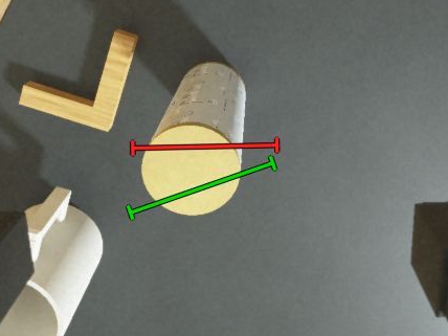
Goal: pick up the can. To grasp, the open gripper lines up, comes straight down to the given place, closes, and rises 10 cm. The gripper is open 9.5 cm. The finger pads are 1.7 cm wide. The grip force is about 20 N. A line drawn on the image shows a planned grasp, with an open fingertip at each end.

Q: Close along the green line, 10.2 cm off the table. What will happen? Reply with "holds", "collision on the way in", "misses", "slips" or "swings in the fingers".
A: slips
